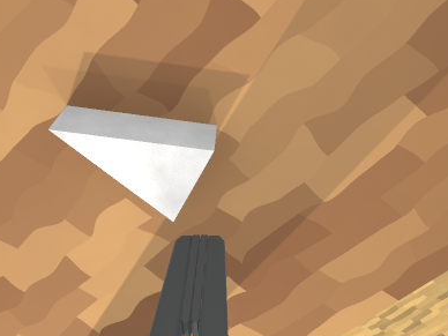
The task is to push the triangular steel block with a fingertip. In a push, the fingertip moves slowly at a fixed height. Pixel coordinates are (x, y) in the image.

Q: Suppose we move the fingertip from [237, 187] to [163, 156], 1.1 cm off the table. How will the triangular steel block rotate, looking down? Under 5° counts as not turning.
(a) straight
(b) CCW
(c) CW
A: a
